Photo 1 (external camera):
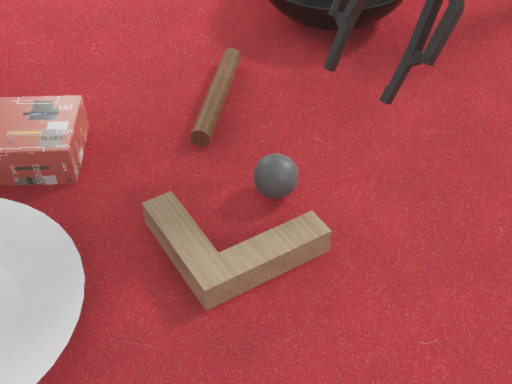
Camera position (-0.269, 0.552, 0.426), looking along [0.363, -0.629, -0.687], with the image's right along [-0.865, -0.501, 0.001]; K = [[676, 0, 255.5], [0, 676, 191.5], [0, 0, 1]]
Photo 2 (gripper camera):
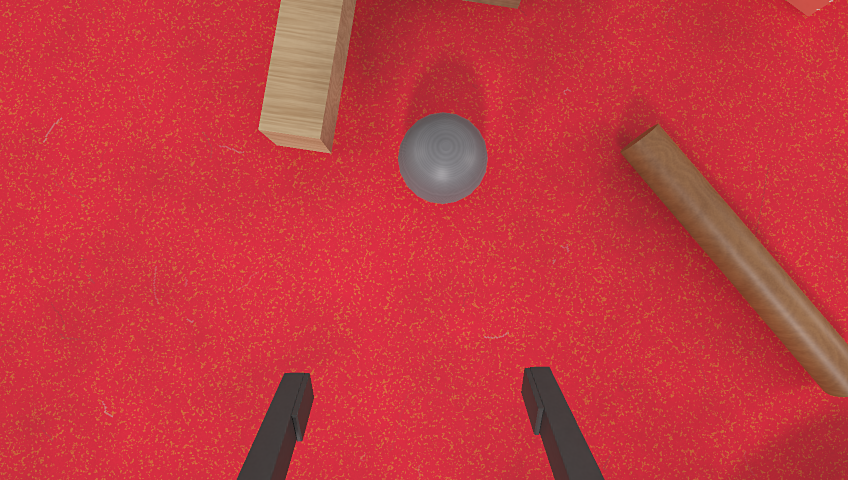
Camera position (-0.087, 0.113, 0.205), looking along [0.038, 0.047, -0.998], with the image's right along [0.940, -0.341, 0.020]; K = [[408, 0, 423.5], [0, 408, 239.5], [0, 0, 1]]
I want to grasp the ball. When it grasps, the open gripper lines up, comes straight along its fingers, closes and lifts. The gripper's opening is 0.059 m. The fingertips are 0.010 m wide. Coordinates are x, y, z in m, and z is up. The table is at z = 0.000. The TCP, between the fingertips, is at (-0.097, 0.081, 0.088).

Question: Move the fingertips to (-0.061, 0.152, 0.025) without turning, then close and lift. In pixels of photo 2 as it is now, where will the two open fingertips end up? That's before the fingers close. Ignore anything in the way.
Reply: (374, 161) and (505, 160)

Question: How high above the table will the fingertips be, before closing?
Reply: 0.025 m

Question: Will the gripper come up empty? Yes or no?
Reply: No

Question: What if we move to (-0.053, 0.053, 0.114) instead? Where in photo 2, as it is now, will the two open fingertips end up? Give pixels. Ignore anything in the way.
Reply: (518, 472) and (785, 464)

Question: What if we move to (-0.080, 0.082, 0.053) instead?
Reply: (381, 336) and (541, 333)

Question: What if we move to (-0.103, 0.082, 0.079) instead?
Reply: (300, 379) and (496, 374)

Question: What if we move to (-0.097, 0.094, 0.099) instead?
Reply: (284, 351) and (517, 346)

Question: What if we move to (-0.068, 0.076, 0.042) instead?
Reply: (417, 337) and (565, 333)

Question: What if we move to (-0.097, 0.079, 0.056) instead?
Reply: (336, 363) and (500, 359)

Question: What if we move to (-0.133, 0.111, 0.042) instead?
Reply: (230, 308) and (380, 305)

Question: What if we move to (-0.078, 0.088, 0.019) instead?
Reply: (386, 311) and (517, 308)
